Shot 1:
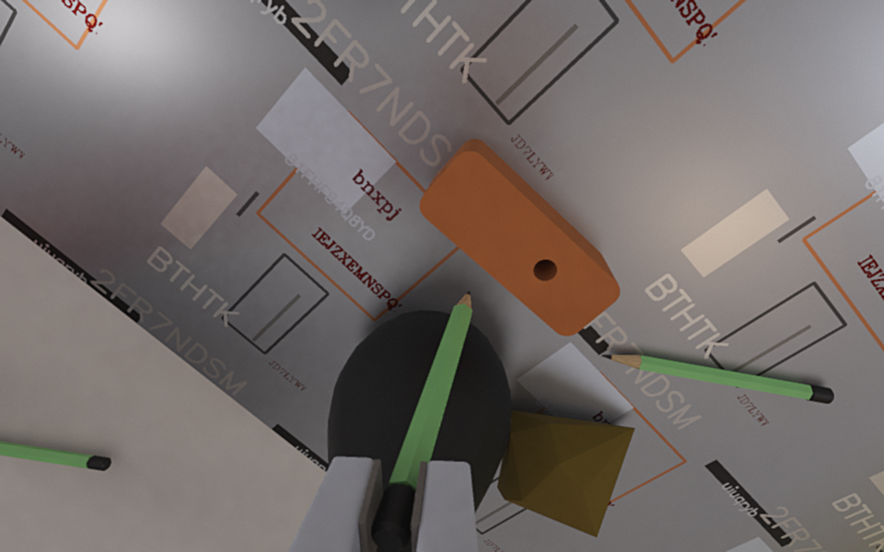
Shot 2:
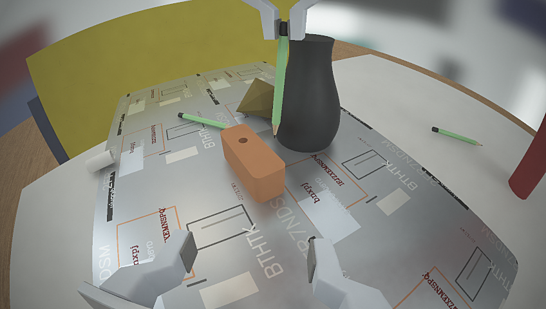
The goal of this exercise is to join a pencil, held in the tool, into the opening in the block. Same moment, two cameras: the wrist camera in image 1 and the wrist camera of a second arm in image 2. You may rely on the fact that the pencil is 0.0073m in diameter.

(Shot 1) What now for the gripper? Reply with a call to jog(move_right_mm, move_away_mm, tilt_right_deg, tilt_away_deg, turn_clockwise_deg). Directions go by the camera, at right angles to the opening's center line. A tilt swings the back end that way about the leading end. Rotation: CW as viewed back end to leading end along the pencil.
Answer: jog(27.8, -7.3, 5, 0, 0)

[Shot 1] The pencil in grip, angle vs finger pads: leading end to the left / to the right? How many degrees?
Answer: 7° right

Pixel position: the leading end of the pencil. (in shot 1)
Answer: (469, 291)

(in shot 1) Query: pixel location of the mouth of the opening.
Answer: (545, 270)

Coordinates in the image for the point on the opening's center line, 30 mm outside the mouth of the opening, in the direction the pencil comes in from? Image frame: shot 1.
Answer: (553, 308)

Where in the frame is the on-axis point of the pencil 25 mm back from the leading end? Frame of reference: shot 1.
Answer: (458, 325)

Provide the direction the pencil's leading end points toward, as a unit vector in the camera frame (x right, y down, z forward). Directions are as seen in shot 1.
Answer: [0.17, -0.40, 0.90]

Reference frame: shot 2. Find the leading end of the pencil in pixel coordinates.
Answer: (274, 138)

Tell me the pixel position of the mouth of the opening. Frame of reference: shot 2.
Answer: (243, 140)

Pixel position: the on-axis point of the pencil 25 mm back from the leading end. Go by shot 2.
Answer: (276, 114)

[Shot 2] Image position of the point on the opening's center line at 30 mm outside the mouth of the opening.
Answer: (240, 111)

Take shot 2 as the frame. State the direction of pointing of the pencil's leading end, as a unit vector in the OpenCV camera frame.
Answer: [-0.07, 0.75, 0.65]

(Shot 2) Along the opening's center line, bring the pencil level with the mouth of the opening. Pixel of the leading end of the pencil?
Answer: (274, 139)

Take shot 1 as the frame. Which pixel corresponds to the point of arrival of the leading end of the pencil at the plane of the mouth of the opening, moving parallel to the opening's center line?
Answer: (469, 290)
